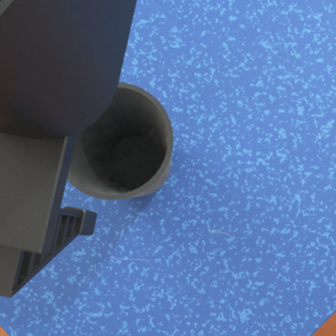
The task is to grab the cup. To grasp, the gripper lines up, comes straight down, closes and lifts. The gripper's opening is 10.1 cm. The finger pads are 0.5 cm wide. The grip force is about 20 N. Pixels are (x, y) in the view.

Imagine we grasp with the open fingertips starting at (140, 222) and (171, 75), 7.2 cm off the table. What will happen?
It slips out as the fingers close.
